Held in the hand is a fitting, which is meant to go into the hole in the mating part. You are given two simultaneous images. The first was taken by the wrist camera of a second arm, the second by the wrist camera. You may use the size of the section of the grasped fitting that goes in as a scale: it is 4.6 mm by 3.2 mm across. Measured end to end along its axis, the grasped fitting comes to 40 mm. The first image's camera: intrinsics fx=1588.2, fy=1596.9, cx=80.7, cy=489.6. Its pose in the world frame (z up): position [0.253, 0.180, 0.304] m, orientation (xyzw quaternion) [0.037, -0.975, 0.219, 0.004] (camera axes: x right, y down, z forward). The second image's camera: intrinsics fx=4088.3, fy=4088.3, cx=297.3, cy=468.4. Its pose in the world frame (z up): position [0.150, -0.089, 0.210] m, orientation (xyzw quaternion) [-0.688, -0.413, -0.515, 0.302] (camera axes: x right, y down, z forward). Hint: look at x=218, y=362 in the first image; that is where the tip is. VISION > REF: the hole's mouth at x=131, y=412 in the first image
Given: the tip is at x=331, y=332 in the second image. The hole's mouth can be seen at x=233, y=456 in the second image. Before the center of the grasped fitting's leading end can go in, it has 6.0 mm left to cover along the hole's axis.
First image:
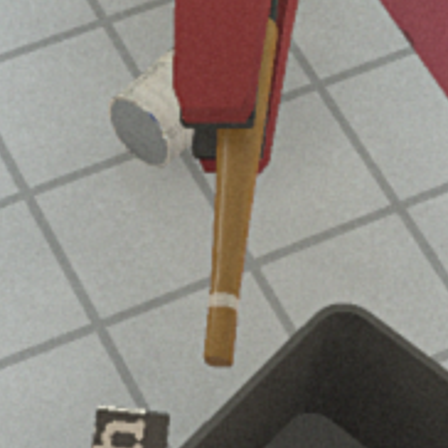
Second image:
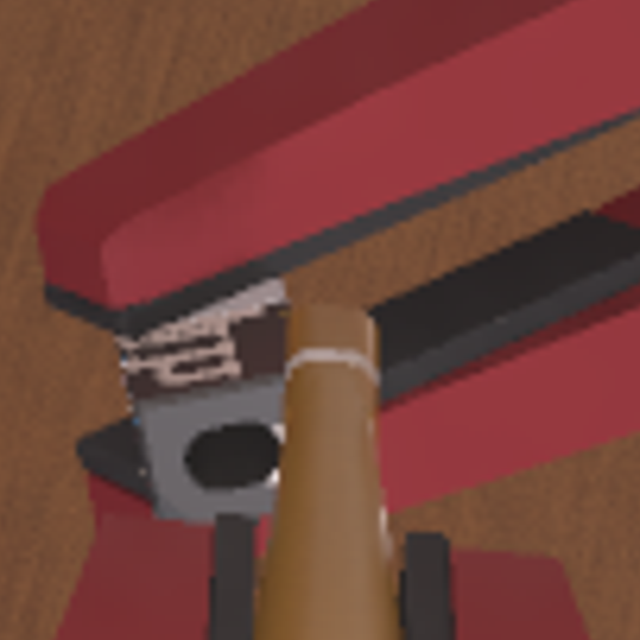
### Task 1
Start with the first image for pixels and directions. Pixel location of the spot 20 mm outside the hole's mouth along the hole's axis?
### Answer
x=151, y=239

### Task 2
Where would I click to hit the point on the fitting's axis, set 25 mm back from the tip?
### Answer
x=238, y=150

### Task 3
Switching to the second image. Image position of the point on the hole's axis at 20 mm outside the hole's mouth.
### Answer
x=276, y=622

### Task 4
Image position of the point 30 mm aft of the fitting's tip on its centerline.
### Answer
x=327, y=602

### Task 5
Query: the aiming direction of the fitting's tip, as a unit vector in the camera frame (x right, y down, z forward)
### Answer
[0.01, -0.43, 0.90]

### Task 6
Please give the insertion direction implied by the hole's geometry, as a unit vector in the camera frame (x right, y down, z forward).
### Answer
[-0.12, -0.41, 0.90]

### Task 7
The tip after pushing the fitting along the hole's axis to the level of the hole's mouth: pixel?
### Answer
x=316, y=288

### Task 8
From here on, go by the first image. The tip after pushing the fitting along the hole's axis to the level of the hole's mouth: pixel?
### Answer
x=212, y=416

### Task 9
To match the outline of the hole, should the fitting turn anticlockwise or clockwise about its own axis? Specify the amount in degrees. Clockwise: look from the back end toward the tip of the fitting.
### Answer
Anticlockwise, 15°

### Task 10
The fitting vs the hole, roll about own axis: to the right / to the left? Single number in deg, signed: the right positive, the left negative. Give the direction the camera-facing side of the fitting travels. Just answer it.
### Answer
-15

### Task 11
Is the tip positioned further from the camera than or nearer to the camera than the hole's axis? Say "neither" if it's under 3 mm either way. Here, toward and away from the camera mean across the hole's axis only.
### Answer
Nearer

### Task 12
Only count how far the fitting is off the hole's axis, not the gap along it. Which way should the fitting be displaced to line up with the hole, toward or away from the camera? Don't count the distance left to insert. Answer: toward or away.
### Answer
away

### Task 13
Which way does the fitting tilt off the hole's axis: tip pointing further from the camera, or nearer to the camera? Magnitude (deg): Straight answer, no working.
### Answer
Nearer, 8°
